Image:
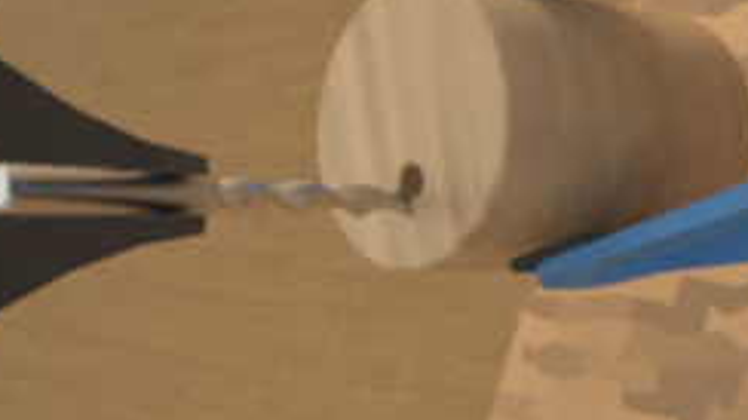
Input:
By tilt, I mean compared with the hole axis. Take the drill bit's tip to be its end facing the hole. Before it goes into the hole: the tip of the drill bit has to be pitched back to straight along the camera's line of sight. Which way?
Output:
Toward the lens

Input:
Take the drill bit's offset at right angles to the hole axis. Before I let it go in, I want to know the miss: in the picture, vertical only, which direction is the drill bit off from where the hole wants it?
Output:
Down

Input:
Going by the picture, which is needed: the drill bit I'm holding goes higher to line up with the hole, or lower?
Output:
higher

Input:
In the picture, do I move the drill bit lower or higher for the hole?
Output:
Move it higher in the picture.
